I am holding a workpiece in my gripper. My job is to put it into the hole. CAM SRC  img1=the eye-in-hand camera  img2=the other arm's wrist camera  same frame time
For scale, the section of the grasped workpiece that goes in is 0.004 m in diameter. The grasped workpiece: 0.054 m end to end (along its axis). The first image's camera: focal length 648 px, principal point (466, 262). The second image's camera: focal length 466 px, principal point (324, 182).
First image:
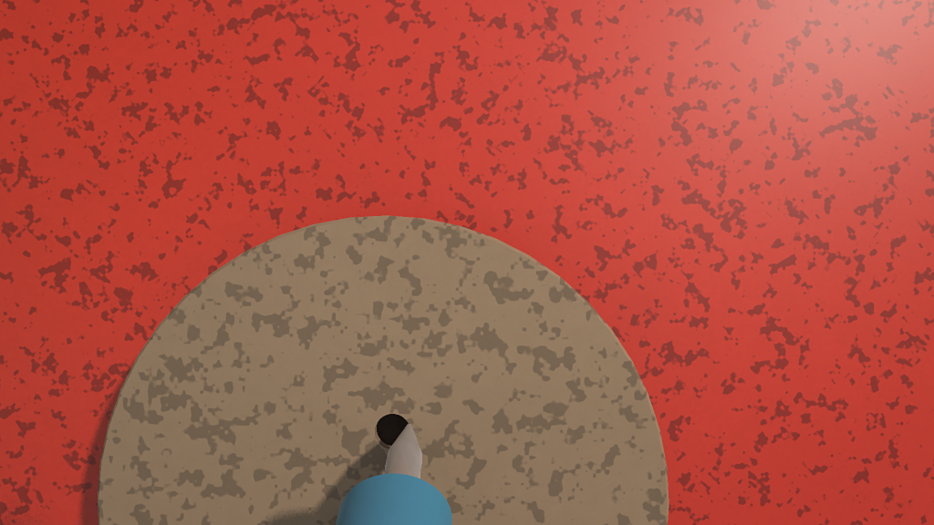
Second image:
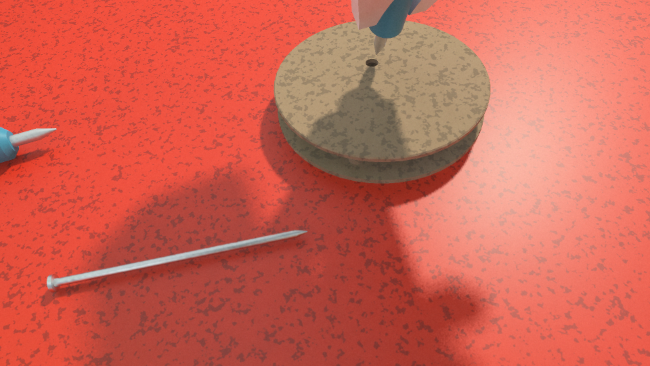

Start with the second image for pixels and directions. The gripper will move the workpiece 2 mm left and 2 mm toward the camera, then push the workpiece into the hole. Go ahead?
Not yet. Tilt the workpiece's back end 9 degrees left and 19 degrees away from the camera, pivoting on its tip. Then make that move, and slide it straight in.
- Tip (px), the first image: (409, 425)
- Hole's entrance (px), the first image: (392, 431)
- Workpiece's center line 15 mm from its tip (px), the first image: (396, 511)
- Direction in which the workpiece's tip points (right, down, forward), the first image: [0.00, -0.34, 0.94]
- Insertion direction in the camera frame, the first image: [0.00, 0.01, 1.00]
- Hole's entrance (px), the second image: (371, 62)
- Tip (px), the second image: (376, 54)
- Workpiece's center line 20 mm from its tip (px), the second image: (387, 15)
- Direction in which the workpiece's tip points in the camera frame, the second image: [-0.07, 0.34, 0.94]
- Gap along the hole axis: 2 mm
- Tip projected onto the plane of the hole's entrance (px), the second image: (376, 59)
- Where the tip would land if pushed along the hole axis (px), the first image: (410, 421)
